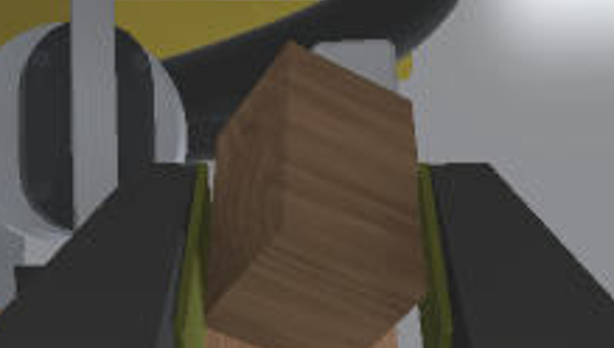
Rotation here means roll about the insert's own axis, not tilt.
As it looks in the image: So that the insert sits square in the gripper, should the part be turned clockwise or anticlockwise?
Anticlockwise
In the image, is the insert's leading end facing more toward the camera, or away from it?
Away
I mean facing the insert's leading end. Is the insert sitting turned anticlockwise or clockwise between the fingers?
Anticlockwise
